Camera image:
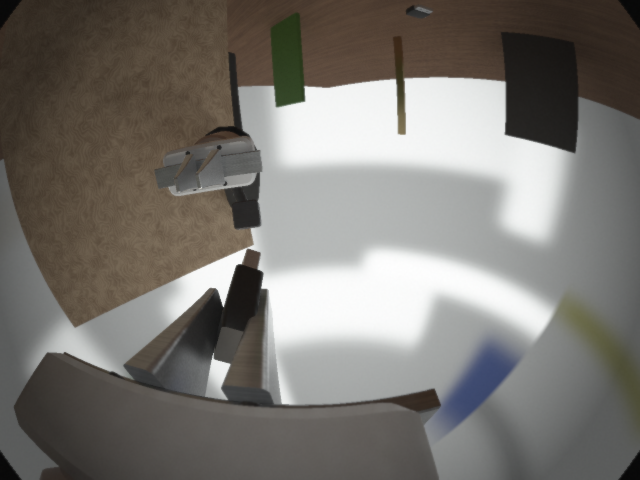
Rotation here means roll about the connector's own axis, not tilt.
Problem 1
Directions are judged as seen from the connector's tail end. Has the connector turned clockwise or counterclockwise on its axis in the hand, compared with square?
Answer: clockwise
